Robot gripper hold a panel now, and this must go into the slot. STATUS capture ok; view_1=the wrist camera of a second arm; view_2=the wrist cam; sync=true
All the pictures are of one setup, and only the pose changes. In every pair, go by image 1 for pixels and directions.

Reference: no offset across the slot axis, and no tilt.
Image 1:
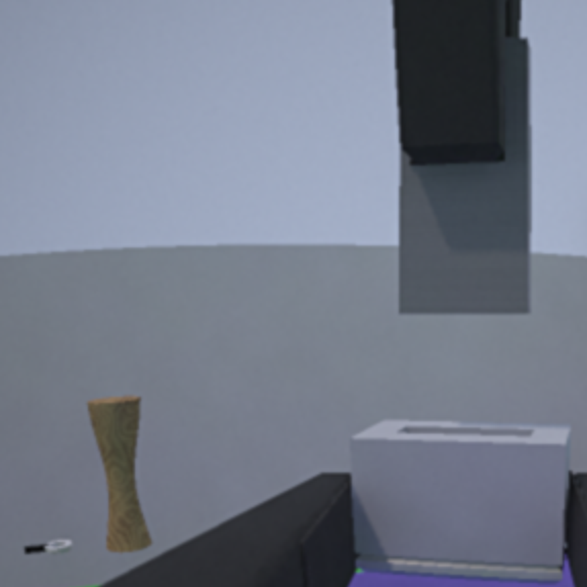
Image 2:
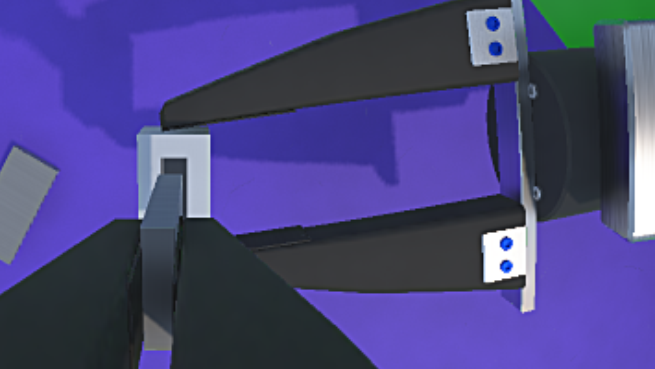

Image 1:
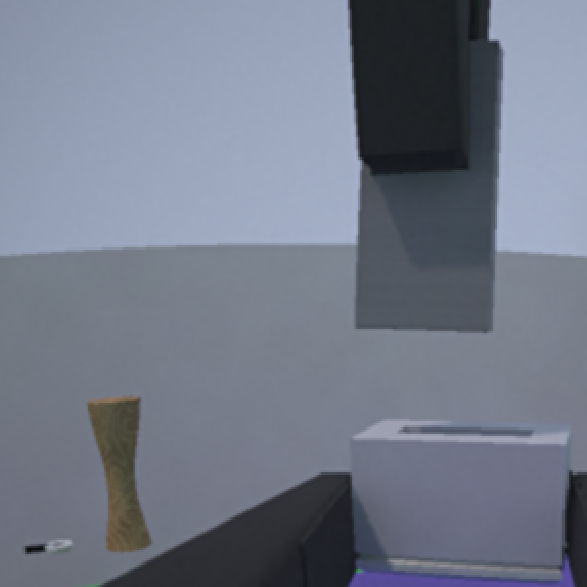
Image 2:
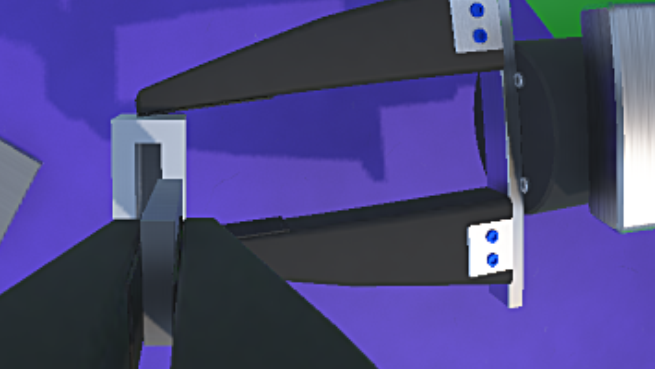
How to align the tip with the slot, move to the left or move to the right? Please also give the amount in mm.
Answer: 7 mm right

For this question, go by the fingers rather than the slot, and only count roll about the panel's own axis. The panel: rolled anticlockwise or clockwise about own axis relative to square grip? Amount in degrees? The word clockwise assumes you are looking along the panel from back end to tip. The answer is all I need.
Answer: 0 deg

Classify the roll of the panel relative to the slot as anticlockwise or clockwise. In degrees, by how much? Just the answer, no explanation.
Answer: 1 deg anticlockwise

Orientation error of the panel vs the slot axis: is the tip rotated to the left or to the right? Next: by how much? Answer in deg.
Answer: 2 deg left

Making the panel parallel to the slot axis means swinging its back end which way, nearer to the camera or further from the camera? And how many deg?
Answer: 0 deg

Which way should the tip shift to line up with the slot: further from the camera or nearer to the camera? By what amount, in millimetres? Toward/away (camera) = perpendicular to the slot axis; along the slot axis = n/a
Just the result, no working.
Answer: 6 mm further

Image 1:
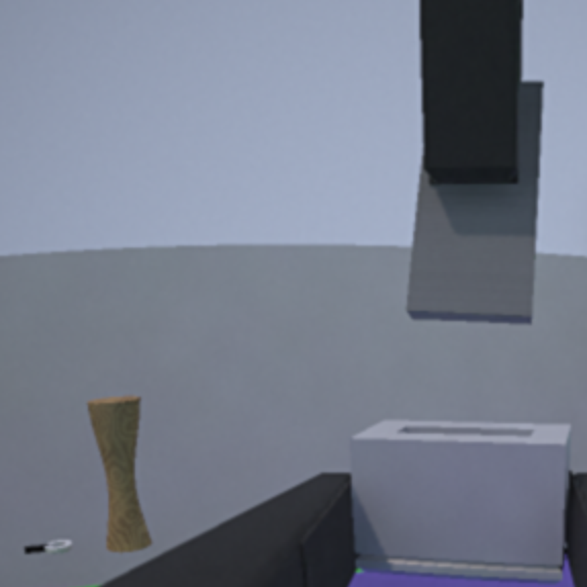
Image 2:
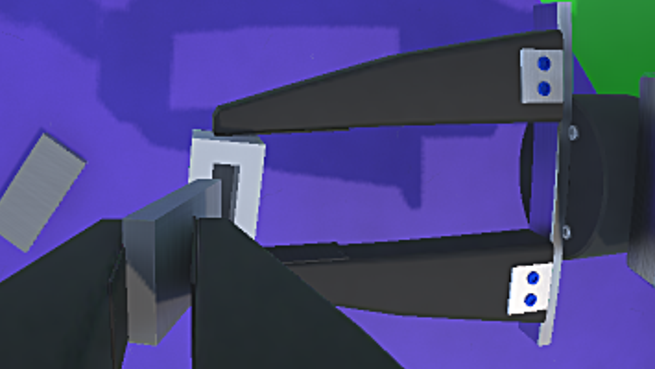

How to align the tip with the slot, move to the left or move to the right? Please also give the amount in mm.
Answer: 1 mm left

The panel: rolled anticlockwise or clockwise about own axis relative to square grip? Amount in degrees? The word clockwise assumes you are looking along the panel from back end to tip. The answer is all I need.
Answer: 0 deg

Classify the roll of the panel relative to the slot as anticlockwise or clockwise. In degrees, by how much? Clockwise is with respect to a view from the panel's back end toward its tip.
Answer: 6 deg anticlockwise

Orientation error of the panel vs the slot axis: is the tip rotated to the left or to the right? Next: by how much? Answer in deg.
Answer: 4 deg left

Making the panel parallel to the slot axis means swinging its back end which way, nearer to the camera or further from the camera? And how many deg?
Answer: 15 deg nearer

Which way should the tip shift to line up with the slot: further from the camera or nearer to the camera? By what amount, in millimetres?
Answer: 4 mm nearer
